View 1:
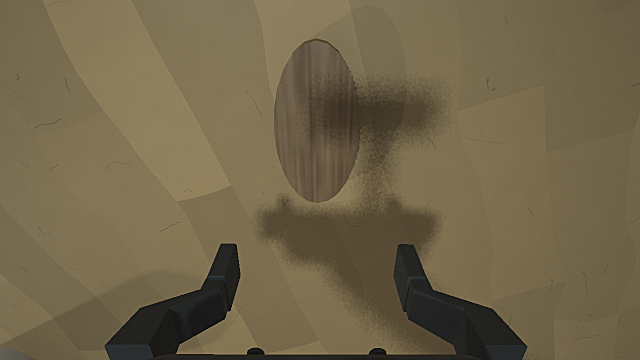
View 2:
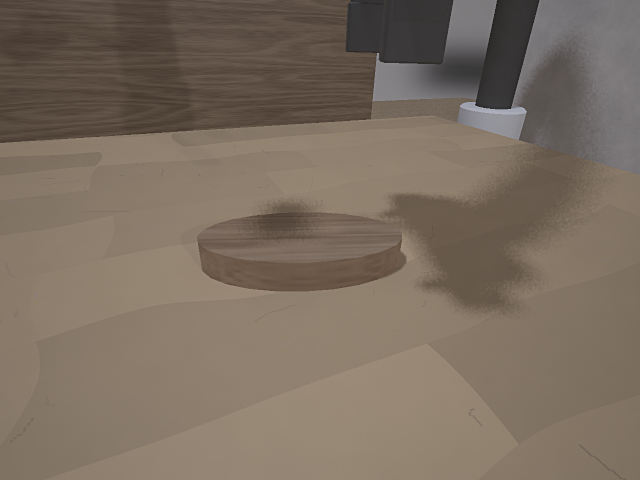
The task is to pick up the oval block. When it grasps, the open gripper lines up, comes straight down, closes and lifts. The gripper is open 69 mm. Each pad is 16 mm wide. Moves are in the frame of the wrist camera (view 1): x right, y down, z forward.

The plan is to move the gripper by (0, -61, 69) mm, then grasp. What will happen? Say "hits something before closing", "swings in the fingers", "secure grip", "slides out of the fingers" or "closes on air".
secure grip

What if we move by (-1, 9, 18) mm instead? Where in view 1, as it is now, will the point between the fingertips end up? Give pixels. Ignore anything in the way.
(314, 269)

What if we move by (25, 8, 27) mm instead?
(364, 262)

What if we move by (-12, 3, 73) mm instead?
(299, 239)

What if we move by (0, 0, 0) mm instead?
(316, 260)

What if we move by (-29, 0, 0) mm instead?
(252, 260)

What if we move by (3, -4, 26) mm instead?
(322, 241)

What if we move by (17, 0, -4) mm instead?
(355, 262)

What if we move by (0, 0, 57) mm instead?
(317, 238)
